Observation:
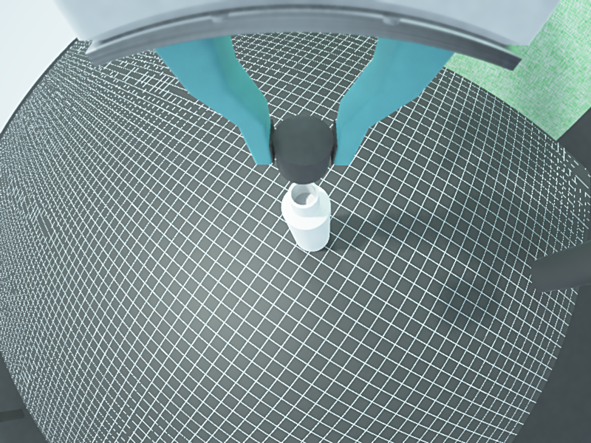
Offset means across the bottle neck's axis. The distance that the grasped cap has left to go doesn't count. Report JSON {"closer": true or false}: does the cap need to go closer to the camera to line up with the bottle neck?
{"closer": true}
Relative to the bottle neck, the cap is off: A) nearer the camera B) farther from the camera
B
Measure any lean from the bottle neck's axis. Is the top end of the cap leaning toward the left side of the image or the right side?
Right side
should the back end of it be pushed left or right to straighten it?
left
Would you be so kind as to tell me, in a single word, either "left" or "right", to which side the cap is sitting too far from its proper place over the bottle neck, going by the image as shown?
right
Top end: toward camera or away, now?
toward
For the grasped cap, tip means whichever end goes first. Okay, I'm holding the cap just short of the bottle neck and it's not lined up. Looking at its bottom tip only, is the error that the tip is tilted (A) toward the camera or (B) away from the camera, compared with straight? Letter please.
B
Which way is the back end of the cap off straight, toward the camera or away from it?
Toward the camera, by 4°.
